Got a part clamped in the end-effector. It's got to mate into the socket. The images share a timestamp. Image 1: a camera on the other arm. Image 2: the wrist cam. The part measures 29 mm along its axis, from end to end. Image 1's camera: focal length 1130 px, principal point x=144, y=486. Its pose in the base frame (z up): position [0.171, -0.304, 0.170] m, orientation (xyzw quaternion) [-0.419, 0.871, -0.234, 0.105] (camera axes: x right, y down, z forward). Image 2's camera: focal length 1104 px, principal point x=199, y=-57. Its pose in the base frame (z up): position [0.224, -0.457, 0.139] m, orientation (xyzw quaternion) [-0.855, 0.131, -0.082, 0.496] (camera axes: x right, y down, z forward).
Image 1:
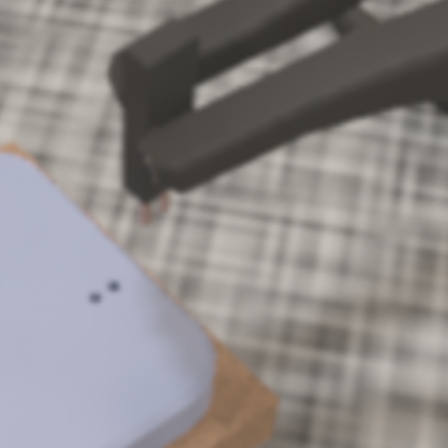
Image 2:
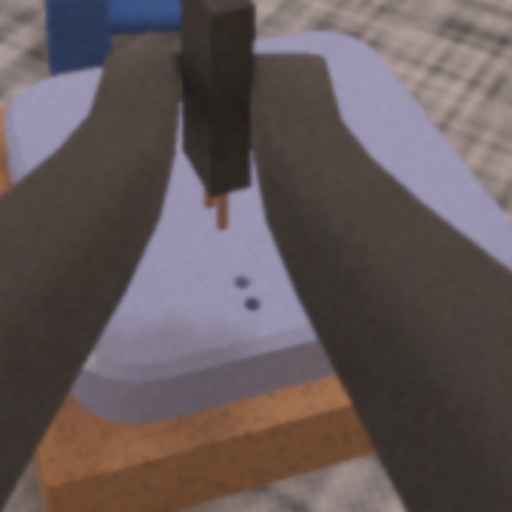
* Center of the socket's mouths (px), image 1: x=104, y=291
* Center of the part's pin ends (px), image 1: x=154, y=215
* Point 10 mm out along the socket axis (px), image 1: x=103, y=246
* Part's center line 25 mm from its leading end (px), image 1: x=160, y=66
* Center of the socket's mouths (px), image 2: x=247, y=292
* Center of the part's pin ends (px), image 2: x=215, y=214
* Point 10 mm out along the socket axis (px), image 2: x=250, y=230
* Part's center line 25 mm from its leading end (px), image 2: x=216, y=18
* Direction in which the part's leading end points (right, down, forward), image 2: [0.00, 0.87, 0.49]
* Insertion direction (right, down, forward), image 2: [-0.01, 0.87, 0.50]
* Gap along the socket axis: 18.1 mm
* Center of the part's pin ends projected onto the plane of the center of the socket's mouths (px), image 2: x=213, y=332
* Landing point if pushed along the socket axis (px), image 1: x=152, y=301

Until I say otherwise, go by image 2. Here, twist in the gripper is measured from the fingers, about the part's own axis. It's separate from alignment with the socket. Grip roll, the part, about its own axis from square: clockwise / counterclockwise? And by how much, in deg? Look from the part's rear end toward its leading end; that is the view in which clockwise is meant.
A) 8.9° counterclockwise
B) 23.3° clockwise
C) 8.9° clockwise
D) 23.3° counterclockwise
D

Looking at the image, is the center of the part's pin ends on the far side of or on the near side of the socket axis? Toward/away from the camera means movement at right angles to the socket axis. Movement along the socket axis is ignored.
Near side

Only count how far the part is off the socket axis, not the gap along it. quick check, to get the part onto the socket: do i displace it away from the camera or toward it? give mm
away from the camera, 6.2 mm

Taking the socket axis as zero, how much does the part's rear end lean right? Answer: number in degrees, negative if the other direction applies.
-0.8

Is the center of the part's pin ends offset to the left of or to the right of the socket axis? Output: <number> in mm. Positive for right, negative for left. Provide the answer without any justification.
-3.9

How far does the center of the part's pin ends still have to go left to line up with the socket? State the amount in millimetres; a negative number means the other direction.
-3.9

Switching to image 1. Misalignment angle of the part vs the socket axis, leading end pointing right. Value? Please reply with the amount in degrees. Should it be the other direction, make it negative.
-0.1
